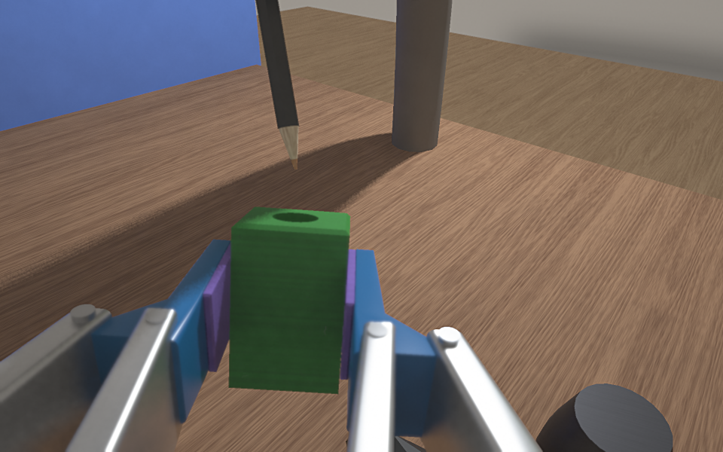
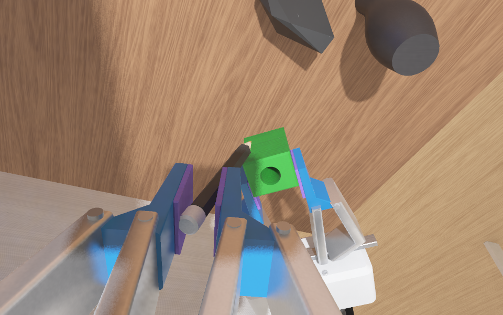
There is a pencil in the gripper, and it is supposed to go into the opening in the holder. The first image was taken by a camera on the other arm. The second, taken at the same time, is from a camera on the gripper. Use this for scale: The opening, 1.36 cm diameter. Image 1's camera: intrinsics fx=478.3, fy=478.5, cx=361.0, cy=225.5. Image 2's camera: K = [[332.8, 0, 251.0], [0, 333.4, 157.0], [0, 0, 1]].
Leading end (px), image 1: (295, 169)
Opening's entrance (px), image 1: (295, 217)
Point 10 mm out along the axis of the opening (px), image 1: (297, 183)
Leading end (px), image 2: (250, 141)
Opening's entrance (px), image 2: (270, 175)
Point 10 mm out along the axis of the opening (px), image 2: (271, 183)
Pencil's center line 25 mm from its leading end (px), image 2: (238, 157)
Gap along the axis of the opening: 1.06 cm
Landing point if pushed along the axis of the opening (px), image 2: (250, 135)
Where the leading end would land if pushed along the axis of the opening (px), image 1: (294, 199)
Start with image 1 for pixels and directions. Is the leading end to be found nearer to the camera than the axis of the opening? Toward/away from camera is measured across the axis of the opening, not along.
No
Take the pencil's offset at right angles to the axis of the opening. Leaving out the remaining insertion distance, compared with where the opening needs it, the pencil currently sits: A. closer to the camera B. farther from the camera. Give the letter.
B
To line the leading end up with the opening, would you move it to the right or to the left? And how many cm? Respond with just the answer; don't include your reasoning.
0.06 cm right
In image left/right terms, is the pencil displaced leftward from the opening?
Yes
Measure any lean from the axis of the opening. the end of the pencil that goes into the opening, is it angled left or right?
right
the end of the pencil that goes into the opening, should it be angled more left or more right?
left
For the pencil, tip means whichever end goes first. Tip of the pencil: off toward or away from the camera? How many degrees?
Toward, 7°
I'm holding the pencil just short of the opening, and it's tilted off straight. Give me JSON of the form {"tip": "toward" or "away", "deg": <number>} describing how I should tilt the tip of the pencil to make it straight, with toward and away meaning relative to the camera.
{"tip": "away", "deg": 7}
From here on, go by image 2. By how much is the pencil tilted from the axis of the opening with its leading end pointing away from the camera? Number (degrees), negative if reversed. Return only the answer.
+2
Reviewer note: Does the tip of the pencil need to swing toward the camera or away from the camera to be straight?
The tip needs to swing 2° toward the camera.
